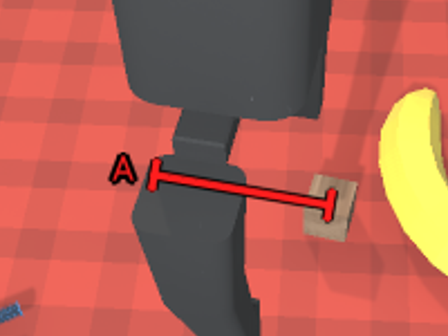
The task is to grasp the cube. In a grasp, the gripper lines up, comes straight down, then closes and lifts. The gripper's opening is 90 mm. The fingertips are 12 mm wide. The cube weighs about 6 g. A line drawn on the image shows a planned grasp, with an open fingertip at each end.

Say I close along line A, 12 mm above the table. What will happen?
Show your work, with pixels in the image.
Open fingertips: (154, 174) and (329, 205)
Way in: a finger hits the cube at (333, 185).
Answer: A finger hits the cube on the way in.
